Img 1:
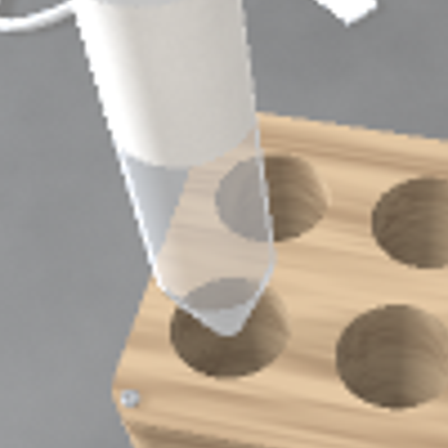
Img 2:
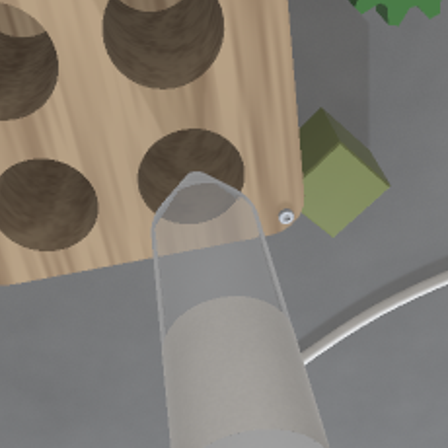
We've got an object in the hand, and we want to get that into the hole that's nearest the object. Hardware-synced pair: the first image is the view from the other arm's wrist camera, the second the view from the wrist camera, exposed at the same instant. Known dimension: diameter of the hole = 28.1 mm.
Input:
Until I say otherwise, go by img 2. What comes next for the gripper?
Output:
Shift the object 1 mm left. Then slide it straight in.
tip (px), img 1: (228, 324)
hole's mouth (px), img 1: (230, 326)
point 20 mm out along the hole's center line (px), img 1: (219, 273)
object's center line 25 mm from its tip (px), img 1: (213, 255)
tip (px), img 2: (196, 182)
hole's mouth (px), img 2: (191, 178)
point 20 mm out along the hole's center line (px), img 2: (199, 219)
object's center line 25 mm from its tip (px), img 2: (206, 235)
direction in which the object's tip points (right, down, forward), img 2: [-0.09, -0.61, 0.79]
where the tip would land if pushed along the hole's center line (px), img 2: (195, 178)
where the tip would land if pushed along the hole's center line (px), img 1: (229, 330)
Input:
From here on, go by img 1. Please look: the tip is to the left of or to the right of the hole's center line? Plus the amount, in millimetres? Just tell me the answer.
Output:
0 mm
